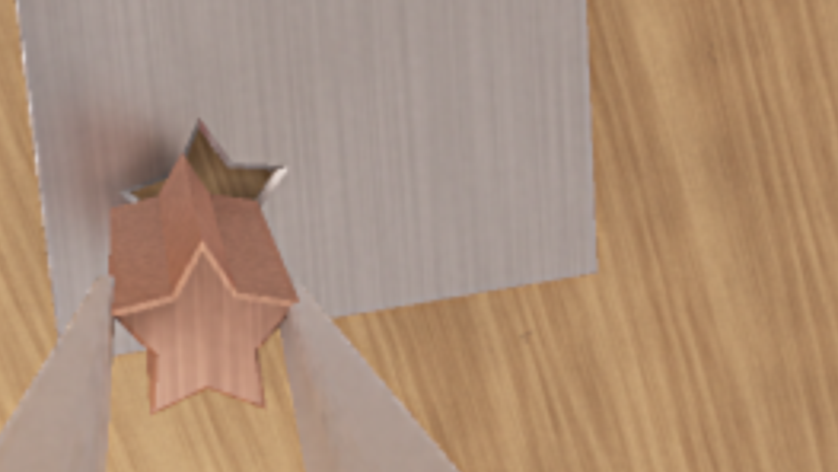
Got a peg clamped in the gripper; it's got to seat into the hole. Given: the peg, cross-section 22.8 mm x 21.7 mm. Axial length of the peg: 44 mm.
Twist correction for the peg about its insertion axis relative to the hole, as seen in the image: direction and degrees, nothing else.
counterclockwise 3°

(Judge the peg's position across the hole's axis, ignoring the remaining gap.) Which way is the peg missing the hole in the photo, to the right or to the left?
It's missing it to the left.

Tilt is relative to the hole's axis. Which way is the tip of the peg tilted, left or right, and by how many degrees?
Right, 9 degrees

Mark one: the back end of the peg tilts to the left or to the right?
left
